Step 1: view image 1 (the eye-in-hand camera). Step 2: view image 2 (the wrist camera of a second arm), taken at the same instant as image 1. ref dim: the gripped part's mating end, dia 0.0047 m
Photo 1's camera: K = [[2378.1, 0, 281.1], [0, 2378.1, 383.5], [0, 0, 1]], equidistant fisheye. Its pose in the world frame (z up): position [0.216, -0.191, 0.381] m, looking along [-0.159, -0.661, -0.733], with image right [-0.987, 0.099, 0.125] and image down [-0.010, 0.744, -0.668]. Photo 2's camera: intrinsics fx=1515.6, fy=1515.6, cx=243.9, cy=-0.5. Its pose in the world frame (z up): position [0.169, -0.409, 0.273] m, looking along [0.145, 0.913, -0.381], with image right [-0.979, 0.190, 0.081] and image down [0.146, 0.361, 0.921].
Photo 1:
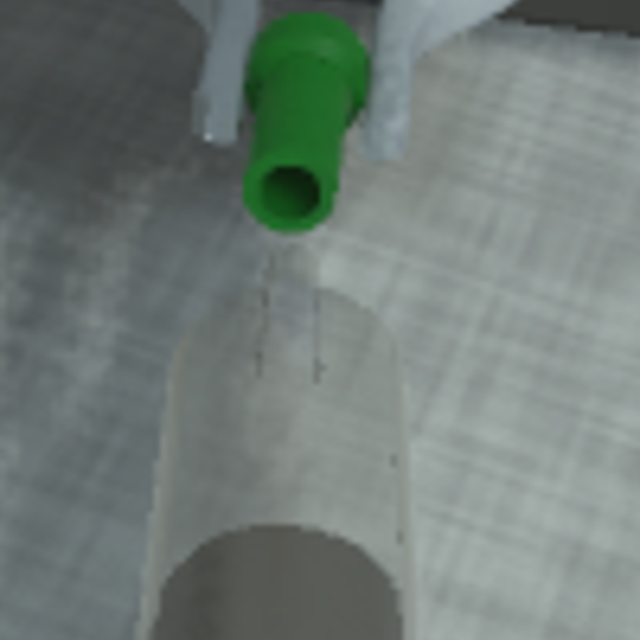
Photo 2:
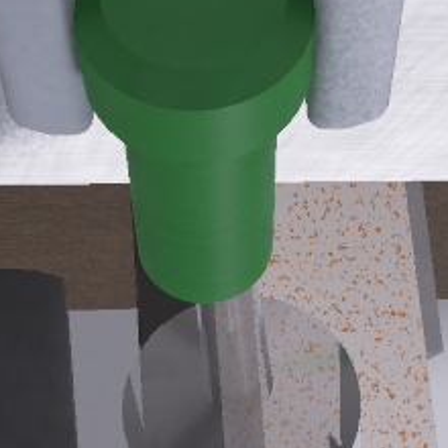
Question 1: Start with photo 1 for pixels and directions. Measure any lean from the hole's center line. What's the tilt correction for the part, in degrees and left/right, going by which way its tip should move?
3° right
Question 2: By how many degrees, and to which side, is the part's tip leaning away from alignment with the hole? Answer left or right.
3 degrees, left
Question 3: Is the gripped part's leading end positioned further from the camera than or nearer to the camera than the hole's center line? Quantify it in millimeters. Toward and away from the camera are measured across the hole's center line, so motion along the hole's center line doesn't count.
Further, 2 mm
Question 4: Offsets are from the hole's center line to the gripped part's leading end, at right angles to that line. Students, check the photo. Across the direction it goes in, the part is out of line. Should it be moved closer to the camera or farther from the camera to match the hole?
Closer
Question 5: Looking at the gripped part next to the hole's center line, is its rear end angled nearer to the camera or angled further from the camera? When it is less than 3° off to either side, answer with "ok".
Nearer
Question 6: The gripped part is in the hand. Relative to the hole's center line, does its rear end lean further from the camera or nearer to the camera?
Nearer
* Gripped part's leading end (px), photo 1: [292, 265]
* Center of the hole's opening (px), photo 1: [289, 192]
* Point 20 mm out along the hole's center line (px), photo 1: [268, 328]
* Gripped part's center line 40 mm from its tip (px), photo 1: [282, 557]
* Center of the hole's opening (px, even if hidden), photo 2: [205, 240]
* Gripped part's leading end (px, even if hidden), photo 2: [223, 267]
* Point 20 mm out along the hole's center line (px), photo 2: [212, 374]
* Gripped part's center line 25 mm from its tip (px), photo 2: [245, 437]
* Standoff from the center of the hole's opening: 8 mm
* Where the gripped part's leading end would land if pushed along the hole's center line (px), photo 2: [222, 208]
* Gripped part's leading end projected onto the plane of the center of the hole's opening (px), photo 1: [299, 215]
